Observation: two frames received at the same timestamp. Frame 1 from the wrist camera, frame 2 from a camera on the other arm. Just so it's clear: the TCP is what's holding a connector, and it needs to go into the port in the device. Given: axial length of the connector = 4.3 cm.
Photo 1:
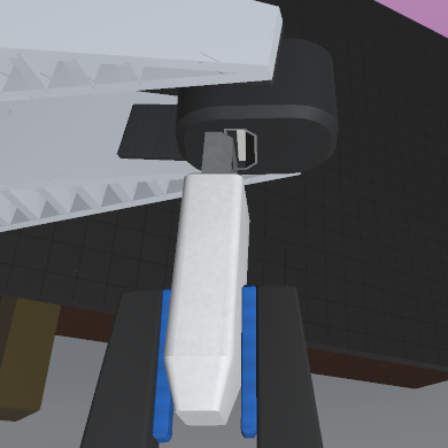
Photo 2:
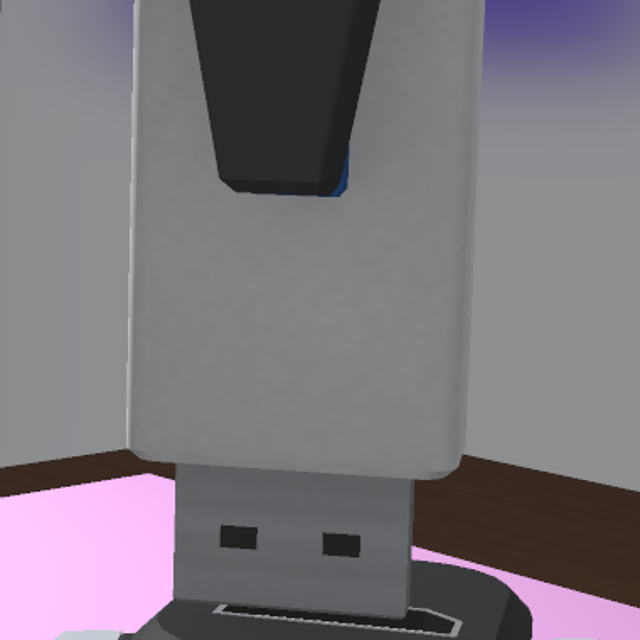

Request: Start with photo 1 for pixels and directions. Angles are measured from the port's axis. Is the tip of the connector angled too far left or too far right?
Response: Too far right
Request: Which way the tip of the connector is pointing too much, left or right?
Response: It points too much to the right.
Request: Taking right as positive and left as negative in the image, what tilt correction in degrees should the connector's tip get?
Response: -3°
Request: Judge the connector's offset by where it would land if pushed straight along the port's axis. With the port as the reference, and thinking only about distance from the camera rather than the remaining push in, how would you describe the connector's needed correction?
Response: Further from the camera
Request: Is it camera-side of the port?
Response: Yes.
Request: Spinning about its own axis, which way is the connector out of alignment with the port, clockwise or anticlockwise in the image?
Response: It's out anticlockwise.
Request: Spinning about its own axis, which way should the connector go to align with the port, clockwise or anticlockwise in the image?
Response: It should go clockwise.
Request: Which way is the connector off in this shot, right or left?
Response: It's off to the left.
